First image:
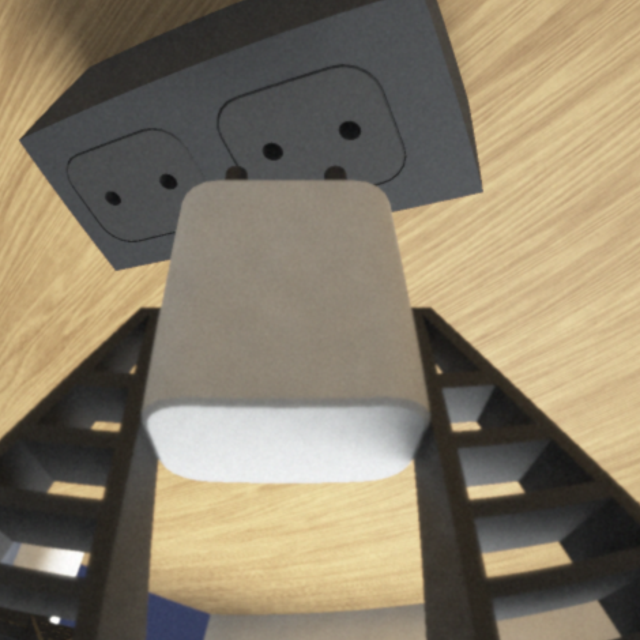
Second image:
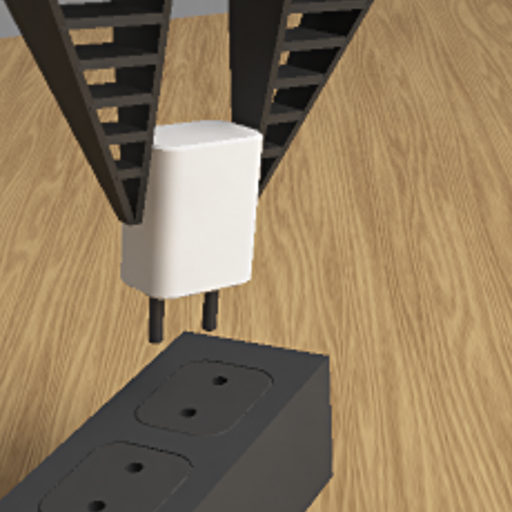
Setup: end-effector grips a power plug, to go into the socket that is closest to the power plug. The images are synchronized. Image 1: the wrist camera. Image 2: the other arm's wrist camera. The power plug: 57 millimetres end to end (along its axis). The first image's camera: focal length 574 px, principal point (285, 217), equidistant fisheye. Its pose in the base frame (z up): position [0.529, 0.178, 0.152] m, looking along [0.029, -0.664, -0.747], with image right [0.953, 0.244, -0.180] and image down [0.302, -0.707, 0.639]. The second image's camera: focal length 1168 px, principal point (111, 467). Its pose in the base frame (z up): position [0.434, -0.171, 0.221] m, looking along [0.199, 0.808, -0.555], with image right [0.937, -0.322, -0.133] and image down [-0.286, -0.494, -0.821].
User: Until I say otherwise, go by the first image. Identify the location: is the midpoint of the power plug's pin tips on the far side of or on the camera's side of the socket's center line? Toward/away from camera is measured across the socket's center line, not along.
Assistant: camera's side

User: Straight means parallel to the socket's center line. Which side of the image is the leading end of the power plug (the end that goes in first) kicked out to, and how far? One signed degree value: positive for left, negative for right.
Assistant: 10°

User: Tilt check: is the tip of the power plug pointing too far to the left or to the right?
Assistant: left

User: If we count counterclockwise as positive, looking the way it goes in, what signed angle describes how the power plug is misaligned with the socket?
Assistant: -24°

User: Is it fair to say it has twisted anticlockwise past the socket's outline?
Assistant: No

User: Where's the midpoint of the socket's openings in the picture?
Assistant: (310, 141)

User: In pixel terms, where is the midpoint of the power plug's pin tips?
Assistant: (285, 173)

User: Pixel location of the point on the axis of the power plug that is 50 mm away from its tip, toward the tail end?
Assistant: (285, 401)

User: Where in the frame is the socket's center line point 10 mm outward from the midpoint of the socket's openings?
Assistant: (303, 166)

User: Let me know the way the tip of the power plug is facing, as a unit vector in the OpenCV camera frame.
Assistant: [0.00, -0.66, 0.76]

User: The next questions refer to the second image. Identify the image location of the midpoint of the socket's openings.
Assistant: (204, 396)

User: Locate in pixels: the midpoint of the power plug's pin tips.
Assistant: (182, 335)

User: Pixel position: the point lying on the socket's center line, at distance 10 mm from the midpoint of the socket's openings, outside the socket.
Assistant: (200, 366)

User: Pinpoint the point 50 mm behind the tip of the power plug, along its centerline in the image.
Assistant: (192, 160)

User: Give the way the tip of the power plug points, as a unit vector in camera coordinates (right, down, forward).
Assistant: [-0.02, 0.88, 0.48]

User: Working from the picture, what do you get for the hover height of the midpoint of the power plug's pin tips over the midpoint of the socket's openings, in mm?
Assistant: 19 mm

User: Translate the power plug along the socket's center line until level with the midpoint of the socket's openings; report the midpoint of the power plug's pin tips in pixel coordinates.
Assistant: (188, 393)

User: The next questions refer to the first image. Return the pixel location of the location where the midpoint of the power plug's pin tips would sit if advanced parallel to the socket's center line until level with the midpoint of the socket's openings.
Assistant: (301, 122)
